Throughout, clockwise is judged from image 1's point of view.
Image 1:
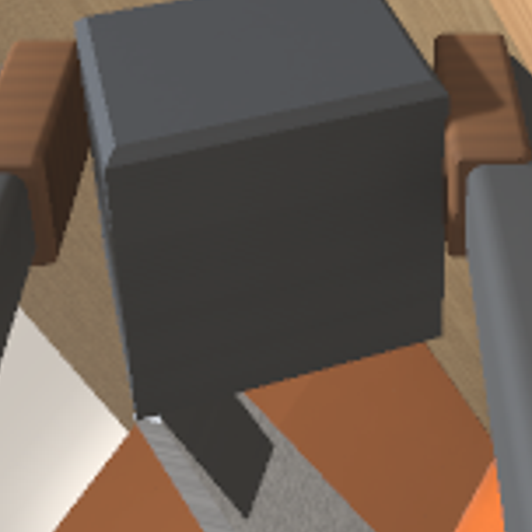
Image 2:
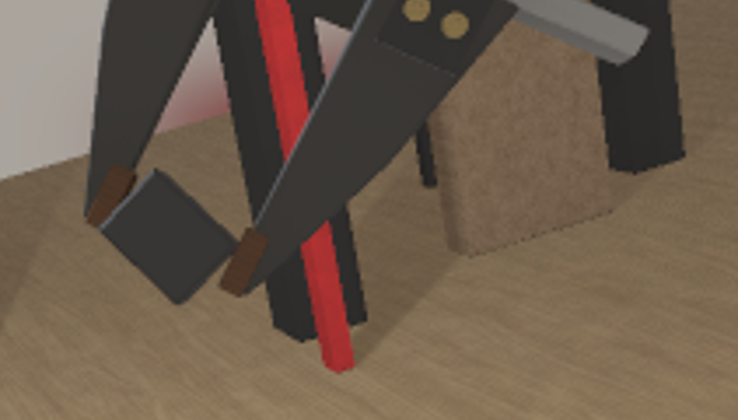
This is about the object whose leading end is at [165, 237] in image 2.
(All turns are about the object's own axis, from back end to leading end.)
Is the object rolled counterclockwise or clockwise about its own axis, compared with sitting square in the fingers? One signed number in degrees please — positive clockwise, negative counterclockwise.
-17.5
